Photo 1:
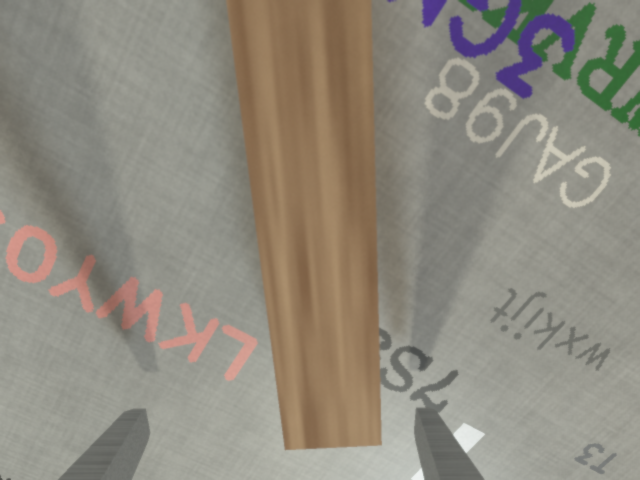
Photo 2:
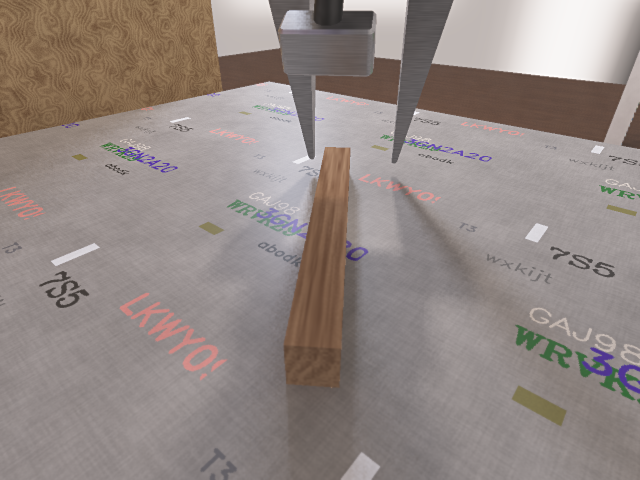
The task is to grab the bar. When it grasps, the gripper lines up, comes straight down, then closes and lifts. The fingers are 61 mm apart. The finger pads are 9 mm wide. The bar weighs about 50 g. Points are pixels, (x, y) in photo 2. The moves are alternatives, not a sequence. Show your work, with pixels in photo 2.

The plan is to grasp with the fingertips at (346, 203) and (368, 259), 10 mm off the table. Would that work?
Way in: a finger hits the bar at (340, 186).
Answer: No.

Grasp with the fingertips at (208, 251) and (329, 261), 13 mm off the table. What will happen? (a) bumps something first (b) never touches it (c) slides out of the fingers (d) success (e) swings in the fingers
Way in: a finger hits the bar at (330, 243).
Answer: a

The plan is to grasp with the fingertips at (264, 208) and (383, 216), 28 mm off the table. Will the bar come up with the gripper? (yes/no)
Way in: clear.
Between the pads: nothing. They close 7 mm short of it.
Answer: no

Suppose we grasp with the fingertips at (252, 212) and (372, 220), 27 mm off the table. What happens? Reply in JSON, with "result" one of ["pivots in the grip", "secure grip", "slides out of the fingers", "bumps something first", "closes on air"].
Way in: clear.
Between the pads: nothing. They close 7 mm short of it.
Answer: {"result": "closes on air"}
